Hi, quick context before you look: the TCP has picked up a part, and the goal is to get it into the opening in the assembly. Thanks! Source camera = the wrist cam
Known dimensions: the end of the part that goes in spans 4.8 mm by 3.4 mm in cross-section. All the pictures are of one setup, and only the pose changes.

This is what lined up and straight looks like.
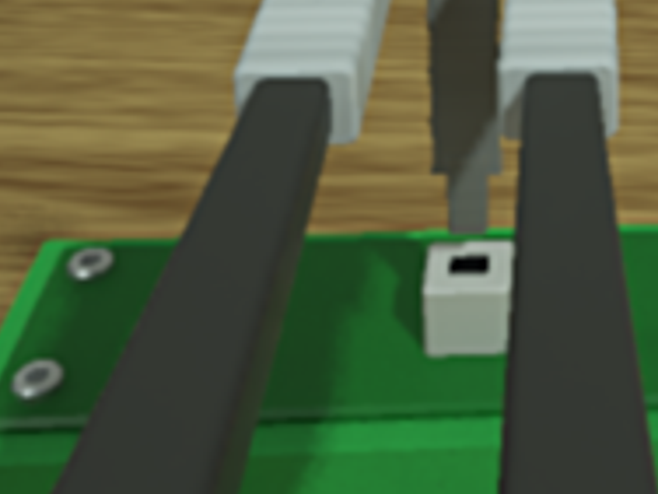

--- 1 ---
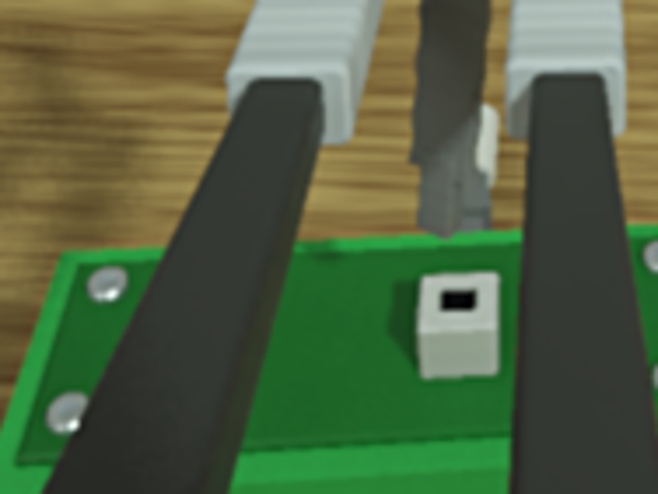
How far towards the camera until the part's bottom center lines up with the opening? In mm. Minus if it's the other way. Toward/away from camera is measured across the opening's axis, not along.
-9.7
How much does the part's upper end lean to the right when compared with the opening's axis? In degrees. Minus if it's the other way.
6

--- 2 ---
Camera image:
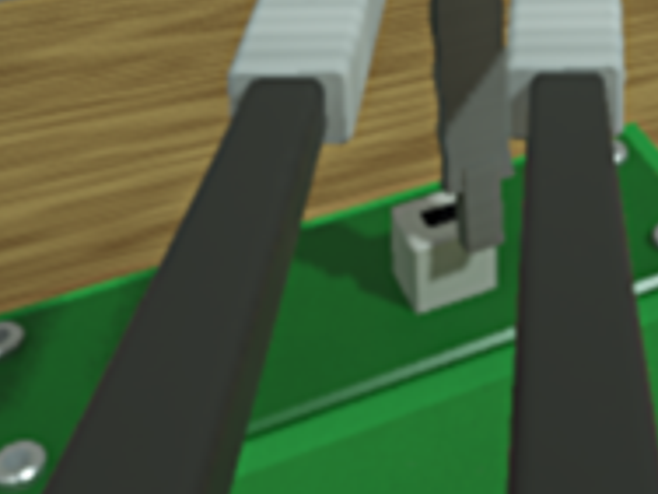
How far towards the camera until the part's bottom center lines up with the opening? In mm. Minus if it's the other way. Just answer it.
-6.6
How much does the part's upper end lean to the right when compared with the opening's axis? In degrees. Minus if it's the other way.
-2

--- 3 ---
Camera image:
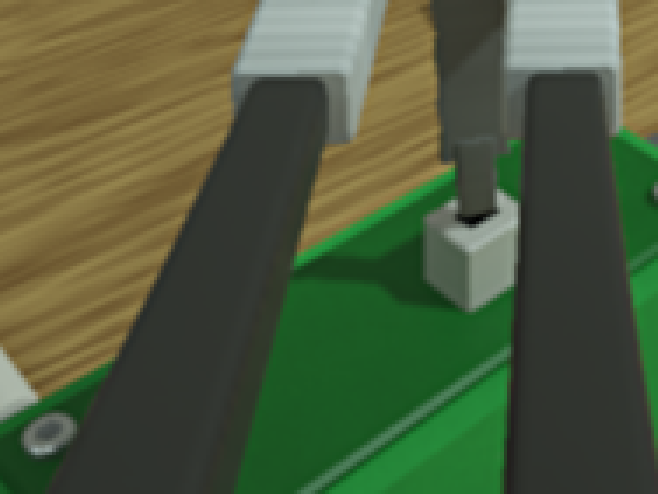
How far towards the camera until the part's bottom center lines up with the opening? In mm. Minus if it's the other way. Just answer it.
-1.5
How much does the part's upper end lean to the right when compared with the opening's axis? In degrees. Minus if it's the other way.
-2
